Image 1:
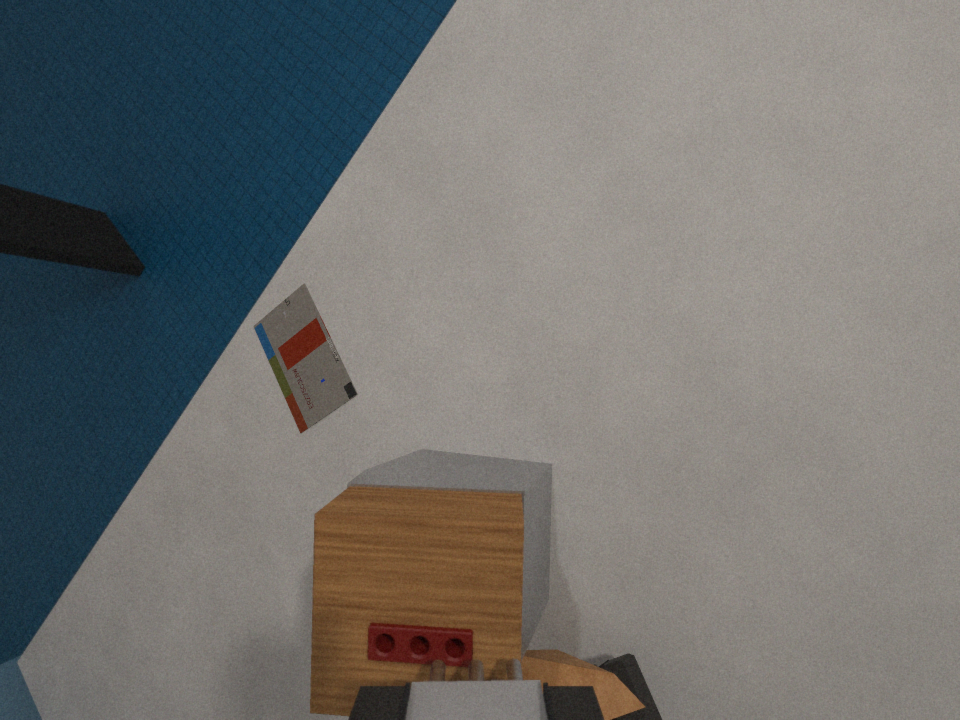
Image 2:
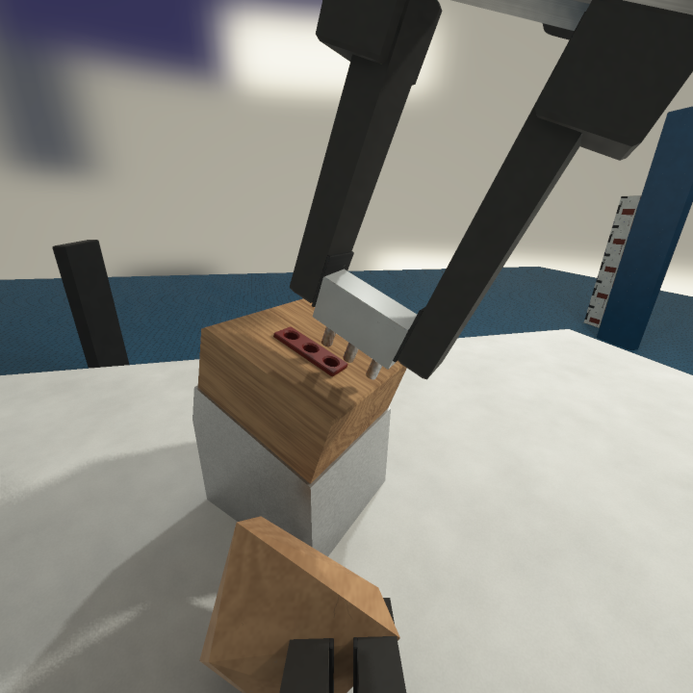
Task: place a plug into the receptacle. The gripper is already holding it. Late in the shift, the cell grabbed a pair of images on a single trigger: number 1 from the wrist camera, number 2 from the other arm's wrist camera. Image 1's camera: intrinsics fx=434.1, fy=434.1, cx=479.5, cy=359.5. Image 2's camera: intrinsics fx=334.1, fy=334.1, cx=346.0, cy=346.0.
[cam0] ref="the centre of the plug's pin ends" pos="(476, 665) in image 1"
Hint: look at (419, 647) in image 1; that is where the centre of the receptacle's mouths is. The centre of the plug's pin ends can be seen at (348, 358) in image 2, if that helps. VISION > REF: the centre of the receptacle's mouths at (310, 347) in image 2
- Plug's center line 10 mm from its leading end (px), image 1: (476, 693)
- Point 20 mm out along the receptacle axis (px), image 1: (405, 692)
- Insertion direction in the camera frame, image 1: [0.07, 0.00, 1.00]
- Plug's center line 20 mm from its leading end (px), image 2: (363, 321)
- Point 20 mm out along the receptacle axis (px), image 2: (321, 309)
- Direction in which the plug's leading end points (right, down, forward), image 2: [-0.28, 0.74, 0.62]
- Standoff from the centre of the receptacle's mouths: 6.4 mm
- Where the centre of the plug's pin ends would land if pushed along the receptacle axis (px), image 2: (344, 370)
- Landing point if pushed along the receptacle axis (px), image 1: (477, 652)
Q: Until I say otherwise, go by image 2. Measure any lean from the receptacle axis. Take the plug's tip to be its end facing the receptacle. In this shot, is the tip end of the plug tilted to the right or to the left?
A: It's tilted to the left.
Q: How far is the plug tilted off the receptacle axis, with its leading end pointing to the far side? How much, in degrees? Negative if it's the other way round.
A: 7.4
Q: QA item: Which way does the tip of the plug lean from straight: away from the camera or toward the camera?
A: The tip leans 7.4° away from the camera.
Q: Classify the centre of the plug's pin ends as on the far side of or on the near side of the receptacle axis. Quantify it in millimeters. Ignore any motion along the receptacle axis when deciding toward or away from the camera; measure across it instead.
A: 9.7 mm to the near side
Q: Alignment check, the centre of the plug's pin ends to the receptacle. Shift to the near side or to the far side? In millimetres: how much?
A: 9.7 mm to the far side
